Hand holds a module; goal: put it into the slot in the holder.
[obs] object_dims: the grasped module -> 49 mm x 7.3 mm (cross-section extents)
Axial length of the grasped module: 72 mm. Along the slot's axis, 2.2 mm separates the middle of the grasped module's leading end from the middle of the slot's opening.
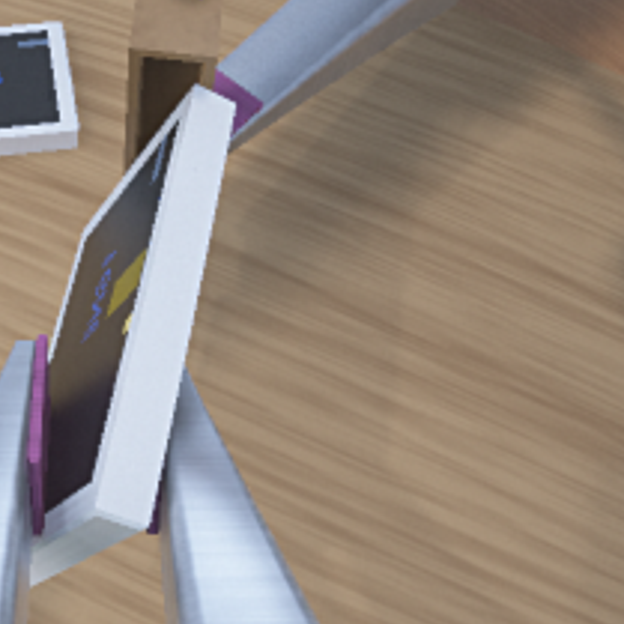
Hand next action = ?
Tilt the module's back end 6° to the right and 6° further from the camera, pivoting on its leading end. Roll it 21° anticlockwise, as seen from its back end. Shift the module 1.5 mm to the right and 2.6 mm nearer to the camera. Then slide it straight in.

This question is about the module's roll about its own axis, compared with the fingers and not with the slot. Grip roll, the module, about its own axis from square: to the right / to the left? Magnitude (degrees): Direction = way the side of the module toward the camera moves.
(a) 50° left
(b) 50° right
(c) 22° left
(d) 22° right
d

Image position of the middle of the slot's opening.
(163, 152)

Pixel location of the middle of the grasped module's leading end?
(152, 170)

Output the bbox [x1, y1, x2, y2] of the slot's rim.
[132, 58, 202, 227]

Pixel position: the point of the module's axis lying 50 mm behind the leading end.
(88, 424)

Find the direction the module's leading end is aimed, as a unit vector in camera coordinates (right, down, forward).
[0.22, -0.87, 0.44]

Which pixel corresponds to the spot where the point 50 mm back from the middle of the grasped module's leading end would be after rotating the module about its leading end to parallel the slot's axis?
(122, 441)

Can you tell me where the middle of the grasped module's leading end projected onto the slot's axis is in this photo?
(162, 163)

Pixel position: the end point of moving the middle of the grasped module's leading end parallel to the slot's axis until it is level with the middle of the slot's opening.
(153, 160)
